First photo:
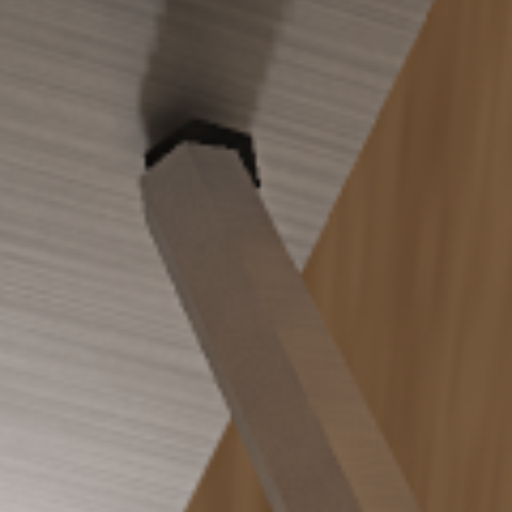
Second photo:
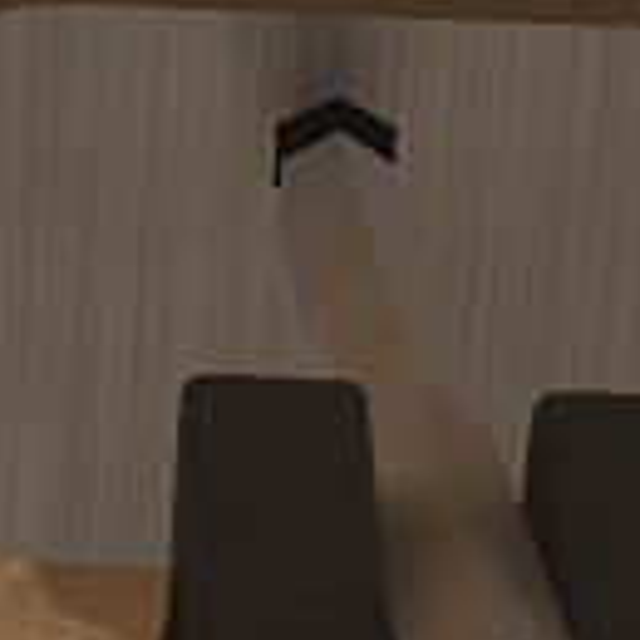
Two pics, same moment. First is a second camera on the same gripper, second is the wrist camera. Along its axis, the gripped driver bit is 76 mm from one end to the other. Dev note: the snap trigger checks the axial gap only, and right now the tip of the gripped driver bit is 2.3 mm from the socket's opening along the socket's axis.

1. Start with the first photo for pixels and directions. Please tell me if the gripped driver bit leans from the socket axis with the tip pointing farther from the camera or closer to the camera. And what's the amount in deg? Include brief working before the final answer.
Tip at [188, 182]
30 mm back along its center line: [320, 457]
If it were straight, that would be at [232, 437]
The difference has a component of 41.8 px farther from the camera
At about 12.05 px/mm, that's 41.8 / 12.05 = 3.5 mm
Its rear end leans asin(3.5 / 30) = 7° that way, so its tip points closer to the camera
Final answer: 7 deg closer
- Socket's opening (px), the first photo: [202, 171]
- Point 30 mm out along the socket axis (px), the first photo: [247, 420]
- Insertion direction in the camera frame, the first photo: [-0.08, -0.46, 0.88]
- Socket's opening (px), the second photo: [335, 157]
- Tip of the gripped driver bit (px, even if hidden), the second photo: [335, 192]
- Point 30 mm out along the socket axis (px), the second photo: [369, 409]
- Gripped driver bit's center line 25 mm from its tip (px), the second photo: [373, 321]
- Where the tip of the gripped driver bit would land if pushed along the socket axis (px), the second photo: [333, 175]
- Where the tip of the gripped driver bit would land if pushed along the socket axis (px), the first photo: [185, 165]
